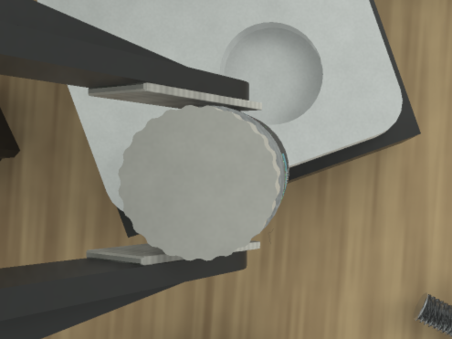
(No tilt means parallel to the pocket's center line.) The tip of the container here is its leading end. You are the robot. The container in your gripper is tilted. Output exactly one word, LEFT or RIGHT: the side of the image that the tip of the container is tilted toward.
LEFT
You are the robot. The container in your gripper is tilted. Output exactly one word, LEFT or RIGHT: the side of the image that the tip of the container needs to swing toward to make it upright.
RIGHT
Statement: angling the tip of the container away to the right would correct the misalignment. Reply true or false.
true
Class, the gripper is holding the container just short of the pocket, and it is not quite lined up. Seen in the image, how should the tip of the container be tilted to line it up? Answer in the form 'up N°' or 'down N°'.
down 4°
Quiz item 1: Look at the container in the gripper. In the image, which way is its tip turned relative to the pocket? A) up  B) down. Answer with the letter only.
A
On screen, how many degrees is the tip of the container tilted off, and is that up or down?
4°, up
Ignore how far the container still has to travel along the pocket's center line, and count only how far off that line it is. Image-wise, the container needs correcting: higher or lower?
Higher
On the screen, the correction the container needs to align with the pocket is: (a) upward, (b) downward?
(a) upward
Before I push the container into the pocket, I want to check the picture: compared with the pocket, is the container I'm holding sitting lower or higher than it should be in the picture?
lower
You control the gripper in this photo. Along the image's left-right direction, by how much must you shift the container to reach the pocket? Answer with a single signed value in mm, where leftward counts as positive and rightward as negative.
-7.6 mm
